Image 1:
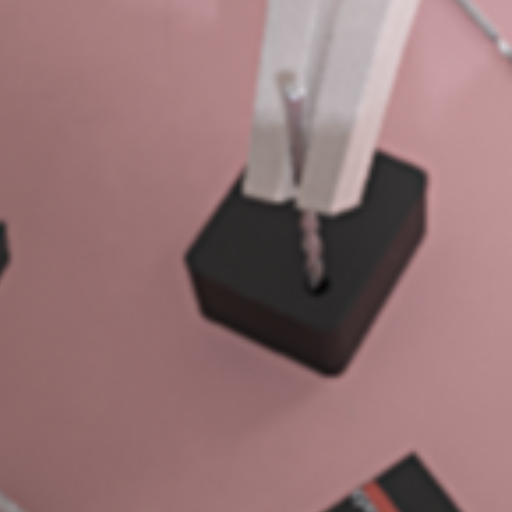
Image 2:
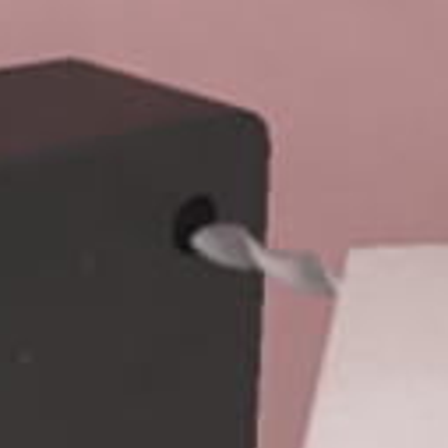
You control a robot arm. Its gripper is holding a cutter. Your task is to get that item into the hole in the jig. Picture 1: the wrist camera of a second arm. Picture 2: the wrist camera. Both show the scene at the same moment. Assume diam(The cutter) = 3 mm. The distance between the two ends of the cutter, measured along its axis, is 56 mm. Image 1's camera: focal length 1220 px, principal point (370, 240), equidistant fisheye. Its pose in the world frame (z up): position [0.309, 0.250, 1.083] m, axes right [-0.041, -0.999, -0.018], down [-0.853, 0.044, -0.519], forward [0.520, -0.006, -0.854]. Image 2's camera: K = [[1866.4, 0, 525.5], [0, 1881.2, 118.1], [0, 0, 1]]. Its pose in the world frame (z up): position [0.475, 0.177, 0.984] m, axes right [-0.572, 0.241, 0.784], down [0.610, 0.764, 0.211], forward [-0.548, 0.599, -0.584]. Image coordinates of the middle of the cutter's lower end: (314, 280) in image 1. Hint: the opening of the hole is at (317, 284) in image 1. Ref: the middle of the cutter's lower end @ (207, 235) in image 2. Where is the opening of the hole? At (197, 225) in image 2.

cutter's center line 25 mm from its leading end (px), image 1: (306, 206)
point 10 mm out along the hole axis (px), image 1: (314, 257)
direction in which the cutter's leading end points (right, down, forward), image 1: [0.02, 0.52, 0.85]
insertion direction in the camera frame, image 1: [0.02, 0.52, 0.85]
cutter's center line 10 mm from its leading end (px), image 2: (305, 272)
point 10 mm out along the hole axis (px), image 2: (294, 260)
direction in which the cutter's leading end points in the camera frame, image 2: [-0.78, -0.21, 0.58]
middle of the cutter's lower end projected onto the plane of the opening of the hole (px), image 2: (196, 231)
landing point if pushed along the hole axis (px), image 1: (315, 283)
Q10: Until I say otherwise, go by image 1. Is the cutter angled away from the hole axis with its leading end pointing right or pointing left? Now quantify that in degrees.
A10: 0°
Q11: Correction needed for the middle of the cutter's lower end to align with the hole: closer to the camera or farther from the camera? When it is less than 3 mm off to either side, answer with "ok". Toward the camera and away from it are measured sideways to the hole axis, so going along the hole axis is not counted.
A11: ok
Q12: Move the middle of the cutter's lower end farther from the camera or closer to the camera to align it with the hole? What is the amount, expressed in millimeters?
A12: 0.3 mm closer
